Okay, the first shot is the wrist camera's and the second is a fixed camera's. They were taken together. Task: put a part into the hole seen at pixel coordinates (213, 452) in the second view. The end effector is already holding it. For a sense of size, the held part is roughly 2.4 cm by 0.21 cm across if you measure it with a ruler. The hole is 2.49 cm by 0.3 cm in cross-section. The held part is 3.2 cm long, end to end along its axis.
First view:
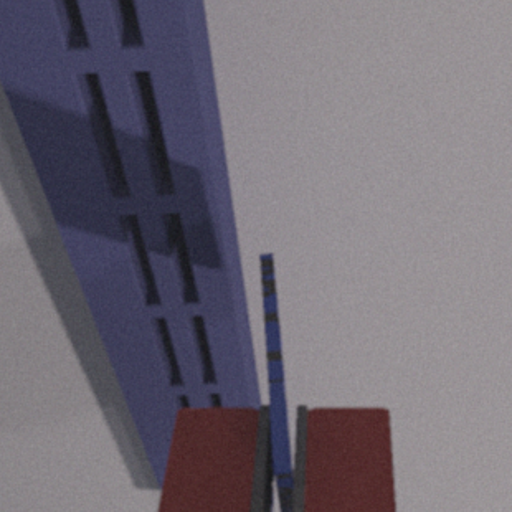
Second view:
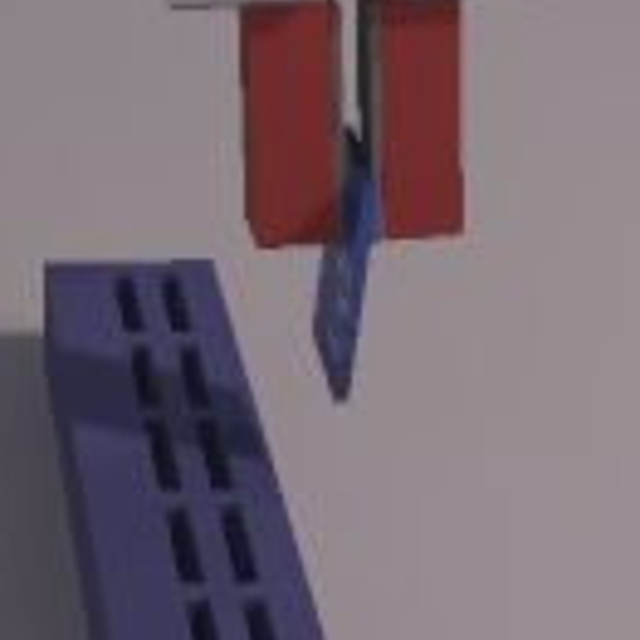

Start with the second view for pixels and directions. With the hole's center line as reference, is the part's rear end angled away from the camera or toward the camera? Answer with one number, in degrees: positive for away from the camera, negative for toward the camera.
-2
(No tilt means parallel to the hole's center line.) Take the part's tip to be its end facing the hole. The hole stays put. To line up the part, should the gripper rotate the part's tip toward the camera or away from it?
Rotate the tip 2° toward the camera.
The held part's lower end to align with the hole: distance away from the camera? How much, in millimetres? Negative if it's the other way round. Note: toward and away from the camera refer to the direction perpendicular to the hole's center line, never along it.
-5.7
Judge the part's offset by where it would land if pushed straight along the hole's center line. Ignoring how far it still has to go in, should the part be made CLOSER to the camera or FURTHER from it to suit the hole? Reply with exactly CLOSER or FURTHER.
CLOSER
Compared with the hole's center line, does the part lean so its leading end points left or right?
left
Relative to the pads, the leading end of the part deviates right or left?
left
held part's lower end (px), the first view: (271, 297)
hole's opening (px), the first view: (181, 262)
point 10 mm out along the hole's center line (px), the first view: (174, 309)
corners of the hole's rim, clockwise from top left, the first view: (161, 215), (179, 214), (198, 303), (183, 304)
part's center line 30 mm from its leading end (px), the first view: (286, 493)
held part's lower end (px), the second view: (329, 367)
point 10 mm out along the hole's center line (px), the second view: (215, 386)
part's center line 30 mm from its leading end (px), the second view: (356, 169)
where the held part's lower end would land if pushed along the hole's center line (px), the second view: (326, 440)
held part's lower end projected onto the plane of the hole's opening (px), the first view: (272, 244)
